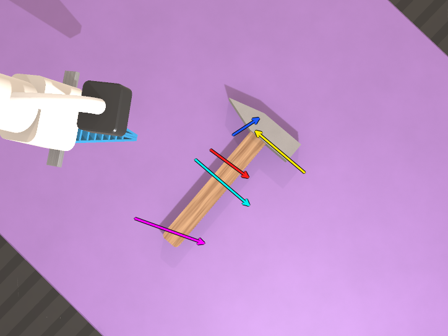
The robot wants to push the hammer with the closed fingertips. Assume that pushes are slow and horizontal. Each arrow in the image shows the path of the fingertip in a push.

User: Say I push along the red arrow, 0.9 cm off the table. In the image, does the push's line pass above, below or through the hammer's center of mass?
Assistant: Below it

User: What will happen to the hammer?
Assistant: It slides, and turns counterclockwise by about 35° (seen from above).
